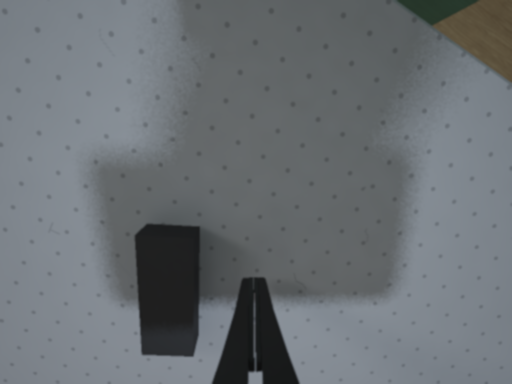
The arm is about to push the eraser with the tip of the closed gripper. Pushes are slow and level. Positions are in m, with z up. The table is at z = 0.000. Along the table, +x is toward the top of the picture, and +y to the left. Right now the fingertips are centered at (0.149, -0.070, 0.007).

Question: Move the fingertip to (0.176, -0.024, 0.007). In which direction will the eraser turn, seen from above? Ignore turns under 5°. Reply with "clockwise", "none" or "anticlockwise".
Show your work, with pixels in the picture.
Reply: The push goes from (253, 281) to (146, 227).
In the picture, it goes mostly left.
The center of mass is at (170, 291).
The push's line passes above the center of mass.
Pushing left, above the center of mass, turns it counterclockwise.
Answer: anticlockwise
